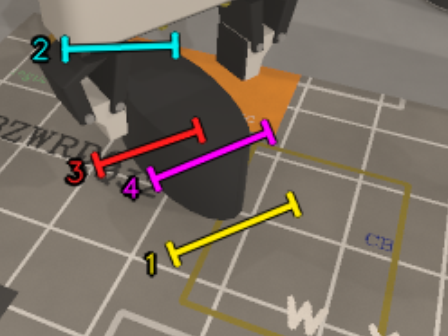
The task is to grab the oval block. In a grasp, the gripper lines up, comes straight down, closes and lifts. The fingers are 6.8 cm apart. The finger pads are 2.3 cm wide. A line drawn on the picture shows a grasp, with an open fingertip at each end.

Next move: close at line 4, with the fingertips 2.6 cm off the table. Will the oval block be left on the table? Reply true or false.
false
